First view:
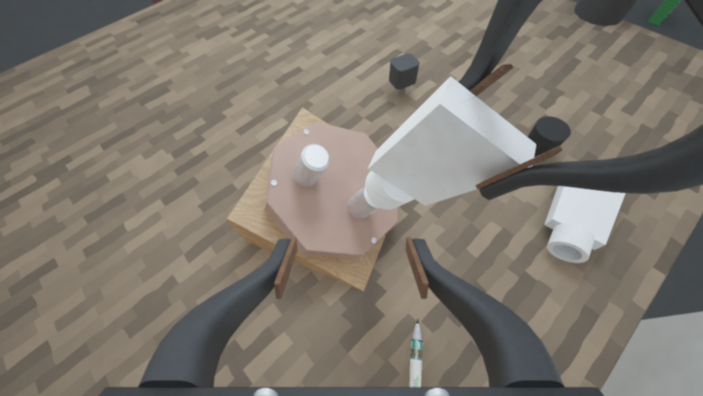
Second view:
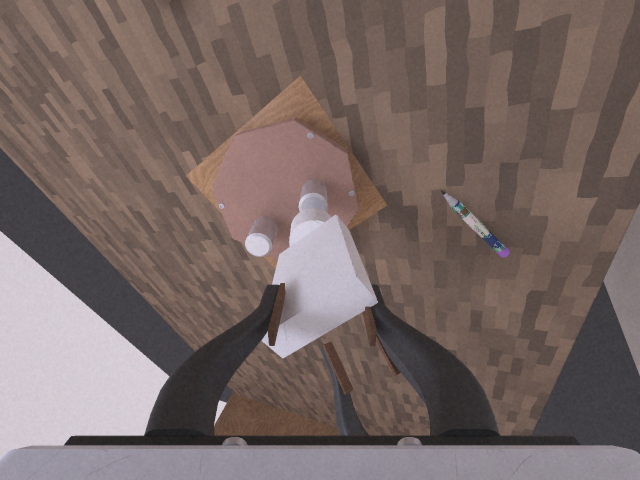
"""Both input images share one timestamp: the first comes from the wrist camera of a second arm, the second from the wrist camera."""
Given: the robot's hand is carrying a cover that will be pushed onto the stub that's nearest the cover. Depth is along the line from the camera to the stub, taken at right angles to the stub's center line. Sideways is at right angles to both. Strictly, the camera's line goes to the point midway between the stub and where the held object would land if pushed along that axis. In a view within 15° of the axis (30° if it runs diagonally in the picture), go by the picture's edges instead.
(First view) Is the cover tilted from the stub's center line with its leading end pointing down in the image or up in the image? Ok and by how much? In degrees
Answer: up, 3°

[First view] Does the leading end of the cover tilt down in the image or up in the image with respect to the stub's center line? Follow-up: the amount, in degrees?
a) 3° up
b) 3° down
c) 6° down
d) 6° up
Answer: a

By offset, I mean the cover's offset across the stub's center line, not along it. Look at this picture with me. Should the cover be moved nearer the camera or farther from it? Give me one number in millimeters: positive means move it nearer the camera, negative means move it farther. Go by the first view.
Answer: -6.8 mm

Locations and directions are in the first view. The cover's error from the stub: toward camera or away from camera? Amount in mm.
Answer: Toward camera, 6.8 mm.
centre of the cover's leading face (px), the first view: (385, 188)
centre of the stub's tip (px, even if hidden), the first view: (378, 193)
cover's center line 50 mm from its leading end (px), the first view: (431, 160)
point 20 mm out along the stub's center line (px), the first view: (390, 184)
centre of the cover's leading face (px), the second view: (313, 229)
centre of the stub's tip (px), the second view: (313, 207)
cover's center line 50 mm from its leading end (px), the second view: (314, 269)
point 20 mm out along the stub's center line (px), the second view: (312, 218)
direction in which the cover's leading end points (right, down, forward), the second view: [-0.04, -0.47, 0.88]
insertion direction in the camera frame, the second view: [0.00, -0.48, 0.88]
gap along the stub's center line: 21.7 mm
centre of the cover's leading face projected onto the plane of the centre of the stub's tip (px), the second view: (314, 216)
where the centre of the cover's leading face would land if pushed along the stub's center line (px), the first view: (371, 197)

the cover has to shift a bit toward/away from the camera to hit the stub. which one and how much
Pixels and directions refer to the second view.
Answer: toward, 6.7 mm

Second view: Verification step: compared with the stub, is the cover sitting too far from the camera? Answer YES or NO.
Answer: YES
